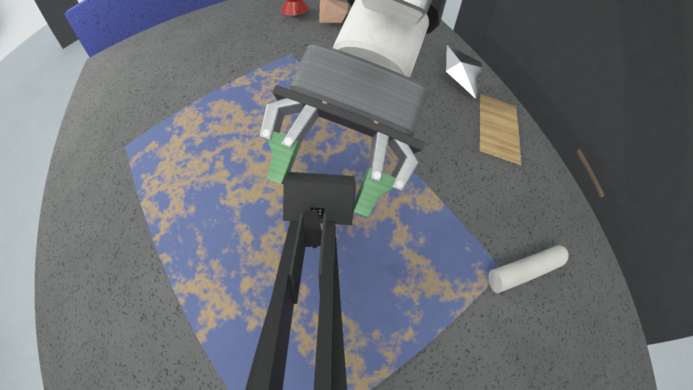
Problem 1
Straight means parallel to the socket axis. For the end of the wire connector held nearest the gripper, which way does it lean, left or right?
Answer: right
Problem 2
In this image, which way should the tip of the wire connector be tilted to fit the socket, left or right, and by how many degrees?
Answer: Right, 9 degrees
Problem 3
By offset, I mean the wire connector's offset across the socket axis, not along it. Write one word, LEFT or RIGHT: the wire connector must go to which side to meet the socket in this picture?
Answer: RIGHT
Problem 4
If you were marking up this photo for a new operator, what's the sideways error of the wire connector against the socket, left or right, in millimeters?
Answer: Left, 3.8 mm
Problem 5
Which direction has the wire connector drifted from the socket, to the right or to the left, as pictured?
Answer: It has drifted to the left.
